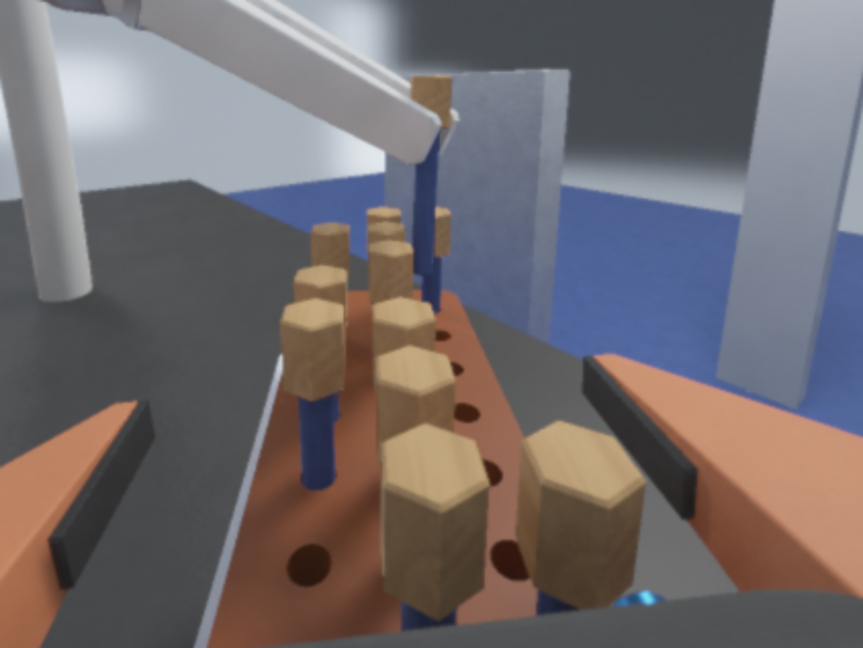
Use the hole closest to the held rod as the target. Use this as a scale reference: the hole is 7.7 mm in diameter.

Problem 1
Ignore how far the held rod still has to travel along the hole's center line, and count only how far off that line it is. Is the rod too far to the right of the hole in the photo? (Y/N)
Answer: N

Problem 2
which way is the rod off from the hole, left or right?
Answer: left

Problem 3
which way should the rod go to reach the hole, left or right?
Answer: right

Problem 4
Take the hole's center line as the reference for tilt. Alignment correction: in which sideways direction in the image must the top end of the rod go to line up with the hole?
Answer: Left

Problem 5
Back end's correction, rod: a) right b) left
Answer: b

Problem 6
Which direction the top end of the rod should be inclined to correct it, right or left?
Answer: It should be inclined to the left.
